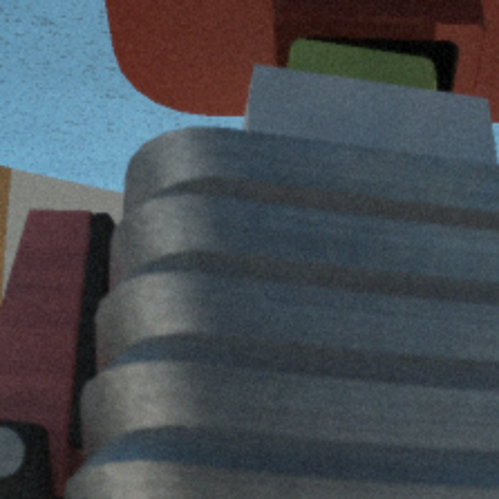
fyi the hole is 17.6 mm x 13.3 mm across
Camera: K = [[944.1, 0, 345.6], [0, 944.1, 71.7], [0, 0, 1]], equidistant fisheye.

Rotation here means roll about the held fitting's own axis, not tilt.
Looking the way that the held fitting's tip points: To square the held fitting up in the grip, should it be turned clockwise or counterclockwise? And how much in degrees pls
counterclockwise, 11°

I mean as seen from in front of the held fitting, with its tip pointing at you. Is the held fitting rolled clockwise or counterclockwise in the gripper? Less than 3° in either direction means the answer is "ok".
counterclockwise

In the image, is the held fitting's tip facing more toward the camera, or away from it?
away

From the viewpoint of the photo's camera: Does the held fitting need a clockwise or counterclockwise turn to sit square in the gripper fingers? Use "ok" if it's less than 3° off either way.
counterclockwise

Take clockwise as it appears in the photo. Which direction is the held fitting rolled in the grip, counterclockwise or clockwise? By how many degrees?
clockwise, 11°
